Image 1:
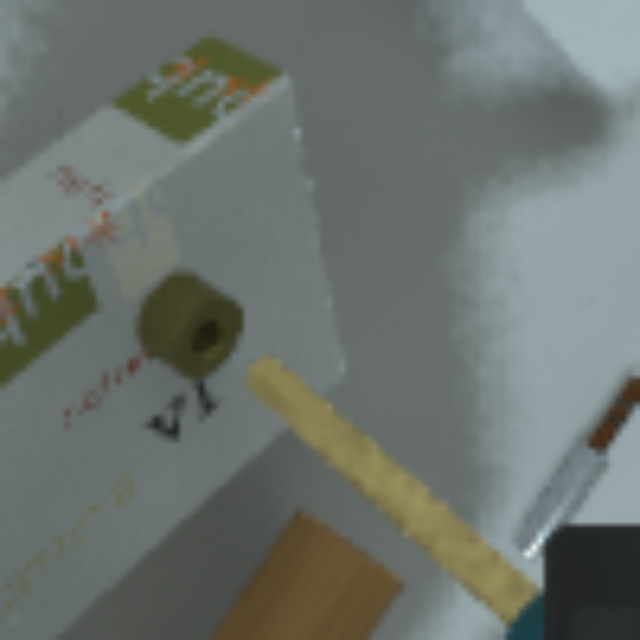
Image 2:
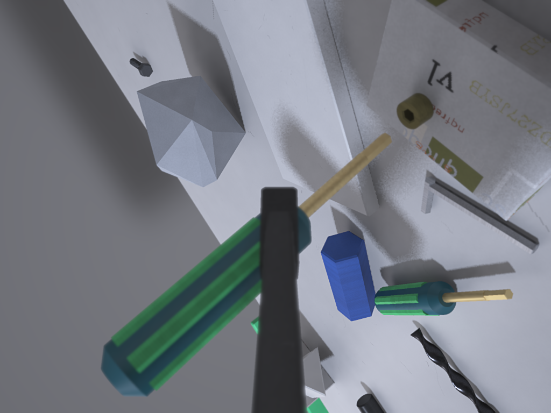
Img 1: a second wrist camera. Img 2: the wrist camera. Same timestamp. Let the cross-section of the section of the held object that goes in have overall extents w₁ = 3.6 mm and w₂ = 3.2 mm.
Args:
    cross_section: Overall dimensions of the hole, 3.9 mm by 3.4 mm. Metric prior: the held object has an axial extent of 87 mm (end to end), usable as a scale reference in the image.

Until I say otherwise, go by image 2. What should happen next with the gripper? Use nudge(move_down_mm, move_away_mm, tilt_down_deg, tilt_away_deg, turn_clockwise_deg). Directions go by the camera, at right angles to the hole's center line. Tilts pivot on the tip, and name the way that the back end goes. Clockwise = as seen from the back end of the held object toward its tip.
nudge(-1.7, -1.7, -6, 3, 1)
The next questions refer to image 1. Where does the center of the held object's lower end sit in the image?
[260, 371]
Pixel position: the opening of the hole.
[209, 339]
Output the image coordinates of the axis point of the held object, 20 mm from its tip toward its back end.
[414, 509]
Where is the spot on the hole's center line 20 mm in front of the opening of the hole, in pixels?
[370, 450]
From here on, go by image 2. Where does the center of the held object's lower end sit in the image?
[387, 137]
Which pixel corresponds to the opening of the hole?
[408, 115]
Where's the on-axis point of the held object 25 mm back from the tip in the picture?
[324, 193]
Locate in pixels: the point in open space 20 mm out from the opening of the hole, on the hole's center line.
[354, 152]
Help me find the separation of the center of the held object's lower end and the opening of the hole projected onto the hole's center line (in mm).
8.2
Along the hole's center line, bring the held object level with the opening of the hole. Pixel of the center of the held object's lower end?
[408, 123]
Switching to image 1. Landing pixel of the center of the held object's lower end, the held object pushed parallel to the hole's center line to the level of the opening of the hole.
[197, 327]
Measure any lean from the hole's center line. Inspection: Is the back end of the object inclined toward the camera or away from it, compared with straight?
The back end is inclined 3.0° toward the camera.
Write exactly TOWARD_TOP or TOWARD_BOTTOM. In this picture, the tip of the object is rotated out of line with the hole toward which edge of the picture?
TOWARD_TOP
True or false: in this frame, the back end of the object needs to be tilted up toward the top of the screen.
True
